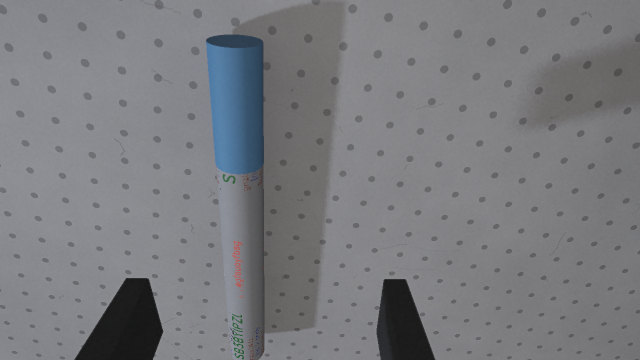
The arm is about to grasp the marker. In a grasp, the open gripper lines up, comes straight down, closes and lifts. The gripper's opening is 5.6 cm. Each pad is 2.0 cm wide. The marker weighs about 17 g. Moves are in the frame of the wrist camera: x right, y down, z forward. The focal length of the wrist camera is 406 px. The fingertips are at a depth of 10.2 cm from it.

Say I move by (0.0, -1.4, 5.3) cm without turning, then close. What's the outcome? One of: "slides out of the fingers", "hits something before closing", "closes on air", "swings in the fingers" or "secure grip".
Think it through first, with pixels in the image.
Open fingertips: (212, 226) and (359, 227)
Their height above the table: 0.6 cm
Way in: clear.
The fingers overlap it by 1.0 cm from their tips.
Width at the pads: 1.5 cm
Once gripped, the pads press on it head-on.
Weight: about 17 g
Center of mass: (242, 230), 0.0 cm horizontally from the middle of where it's gripped
The pads can hold that.
Answer: secure grip

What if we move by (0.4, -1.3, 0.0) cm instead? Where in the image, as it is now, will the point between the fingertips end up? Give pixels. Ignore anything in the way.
(285, 255)

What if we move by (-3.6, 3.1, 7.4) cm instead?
(206, 324)

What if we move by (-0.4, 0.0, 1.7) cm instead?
(263, 288)

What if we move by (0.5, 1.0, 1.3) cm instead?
(293, 327)

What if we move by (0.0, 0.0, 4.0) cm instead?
(283, 271)
